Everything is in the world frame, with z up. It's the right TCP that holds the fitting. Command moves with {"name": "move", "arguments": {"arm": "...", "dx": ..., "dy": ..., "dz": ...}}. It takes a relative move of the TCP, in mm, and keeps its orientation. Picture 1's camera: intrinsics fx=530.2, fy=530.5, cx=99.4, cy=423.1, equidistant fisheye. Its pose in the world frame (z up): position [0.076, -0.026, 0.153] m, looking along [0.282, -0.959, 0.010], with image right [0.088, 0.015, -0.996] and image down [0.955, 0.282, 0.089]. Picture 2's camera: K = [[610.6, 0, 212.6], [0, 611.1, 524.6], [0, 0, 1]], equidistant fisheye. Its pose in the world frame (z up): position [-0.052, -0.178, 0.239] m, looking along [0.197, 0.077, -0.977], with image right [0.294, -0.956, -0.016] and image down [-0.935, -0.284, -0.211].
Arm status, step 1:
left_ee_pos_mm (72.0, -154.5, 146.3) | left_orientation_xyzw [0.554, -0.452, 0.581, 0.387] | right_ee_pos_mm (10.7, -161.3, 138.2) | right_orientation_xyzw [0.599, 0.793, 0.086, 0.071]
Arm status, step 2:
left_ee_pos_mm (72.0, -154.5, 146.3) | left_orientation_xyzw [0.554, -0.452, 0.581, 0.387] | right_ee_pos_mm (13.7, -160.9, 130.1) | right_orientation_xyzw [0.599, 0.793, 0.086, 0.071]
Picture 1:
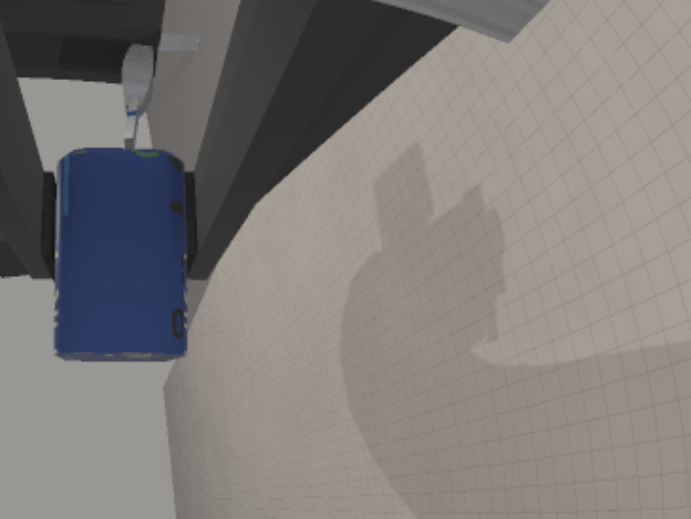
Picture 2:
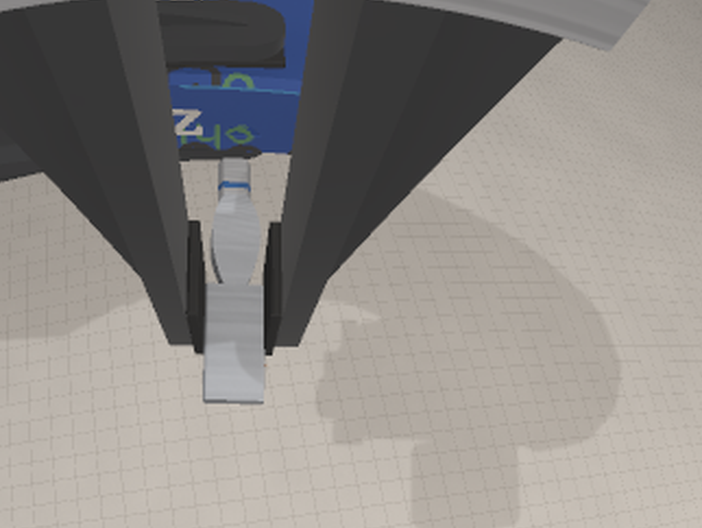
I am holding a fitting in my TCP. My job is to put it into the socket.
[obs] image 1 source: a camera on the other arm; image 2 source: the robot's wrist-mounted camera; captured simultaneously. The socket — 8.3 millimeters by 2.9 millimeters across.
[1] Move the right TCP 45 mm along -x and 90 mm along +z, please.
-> {"name": "move", "arguments": {"arm": "right", "dx": -45.0, "dy": 0.0, "dz": 90.0}}
